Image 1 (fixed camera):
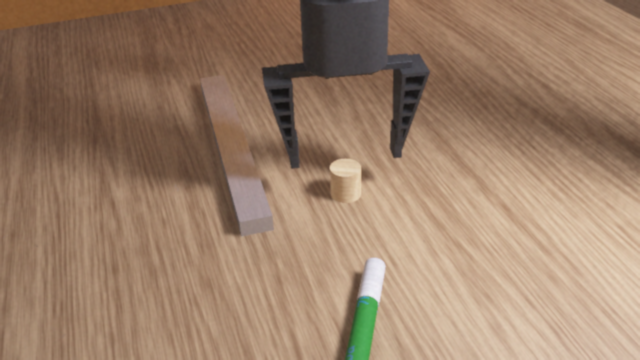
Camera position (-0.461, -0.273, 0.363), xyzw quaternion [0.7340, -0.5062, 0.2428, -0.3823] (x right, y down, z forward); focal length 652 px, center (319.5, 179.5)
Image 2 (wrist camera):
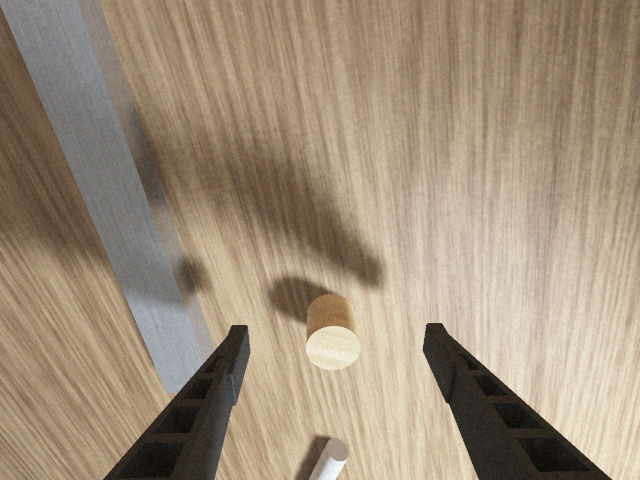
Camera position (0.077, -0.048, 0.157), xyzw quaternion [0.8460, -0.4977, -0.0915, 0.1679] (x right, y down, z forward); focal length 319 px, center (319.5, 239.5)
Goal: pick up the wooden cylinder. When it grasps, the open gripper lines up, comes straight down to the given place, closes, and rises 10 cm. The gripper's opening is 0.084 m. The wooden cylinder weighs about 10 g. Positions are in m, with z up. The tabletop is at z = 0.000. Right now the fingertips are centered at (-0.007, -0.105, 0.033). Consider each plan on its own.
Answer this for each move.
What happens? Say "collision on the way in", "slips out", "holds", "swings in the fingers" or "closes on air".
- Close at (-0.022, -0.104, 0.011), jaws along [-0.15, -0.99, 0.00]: holds
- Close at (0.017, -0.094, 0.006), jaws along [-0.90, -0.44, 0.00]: collision on the way in
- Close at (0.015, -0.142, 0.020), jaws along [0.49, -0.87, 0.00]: collision on the way in
